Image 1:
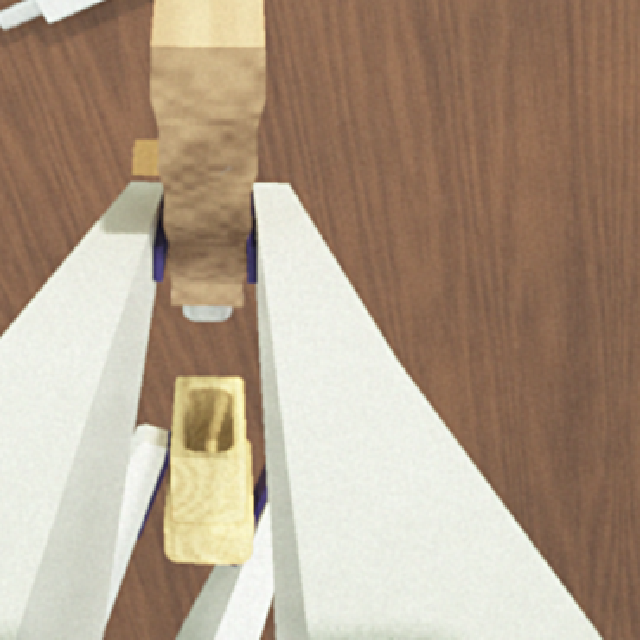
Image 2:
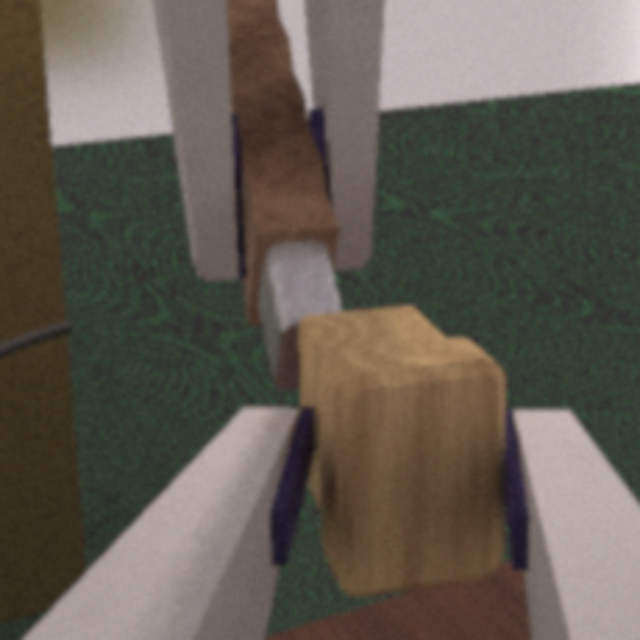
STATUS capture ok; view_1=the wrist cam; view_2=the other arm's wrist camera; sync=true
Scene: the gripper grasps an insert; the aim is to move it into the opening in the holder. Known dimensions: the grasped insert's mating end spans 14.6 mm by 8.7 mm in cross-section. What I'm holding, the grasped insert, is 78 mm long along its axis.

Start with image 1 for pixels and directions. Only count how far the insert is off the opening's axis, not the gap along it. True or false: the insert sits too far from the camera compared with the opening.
True
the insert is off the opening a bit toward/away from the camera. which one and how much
away, 4 mm
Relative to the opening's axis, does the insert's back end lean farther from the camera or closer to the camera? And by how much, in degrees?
Closer, 32°
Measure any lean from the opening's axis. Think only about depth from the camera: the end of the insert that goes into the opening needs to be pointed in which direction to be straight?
Toward the camera
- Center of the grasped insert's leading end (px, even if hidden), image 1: (207, 281)
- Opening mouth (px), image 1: (208, 415)
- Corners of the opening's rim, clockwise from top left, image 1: (186, 384), (232, 385), (233, 449), (182, 448)
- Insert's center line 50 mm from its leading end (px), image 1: (207, 132)
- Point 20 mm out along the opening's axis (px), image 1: (207, 326)
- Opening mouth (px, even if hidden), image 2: (359, 393)
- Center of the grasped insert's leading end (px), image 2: (309, 356)
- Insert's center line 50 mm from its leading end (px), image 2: (256, 114)
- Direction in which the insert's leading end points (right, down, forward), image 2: [0.21, 0.69, -0.70]
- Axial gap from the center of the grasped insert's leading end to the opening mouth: 26 mm
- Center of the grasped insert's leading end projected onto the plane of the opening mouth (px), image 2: (359, 431)
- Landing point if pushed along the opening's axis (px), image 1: (208, 397)
